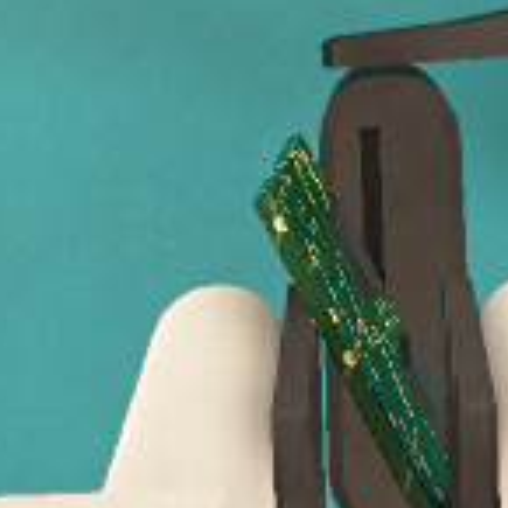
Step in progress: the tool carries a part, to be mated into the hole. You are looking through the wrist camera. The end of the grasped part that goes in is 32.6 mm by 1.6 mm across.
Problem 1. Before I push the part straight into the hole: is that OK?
No. Turn the part 27 degrees clockwise, as seen from its tail end. Shift the part 0.6 mm right and 3.0 mm down in the image. Then slide it straight in.

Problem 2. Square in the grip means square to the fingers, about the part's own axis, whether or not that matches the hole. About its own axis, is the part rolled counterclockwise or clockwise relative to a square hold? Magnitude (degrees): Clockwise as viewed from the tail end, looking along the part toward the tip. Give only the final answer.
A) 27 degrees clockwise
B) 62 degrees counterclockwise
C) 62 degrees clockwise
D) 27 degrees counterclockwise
D
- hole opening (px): [374, 277]
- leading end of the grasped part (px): [369, 277]
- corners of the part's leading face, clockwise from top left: [287, 138], [301, 131], [453, 420], [439, 428]
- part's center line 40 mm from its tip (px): [368, 372]
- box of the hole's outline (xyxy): [359, 126, 390, 433]

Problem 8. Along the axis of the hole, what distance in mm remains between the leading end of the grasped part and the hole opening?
Unclear when looking along the axis: roughly 11 to 30 mm. A look from the side would help.
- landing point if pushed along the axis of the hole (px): [369, 250]
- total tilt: 0 degrees
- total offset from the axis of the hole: 3.1 mm
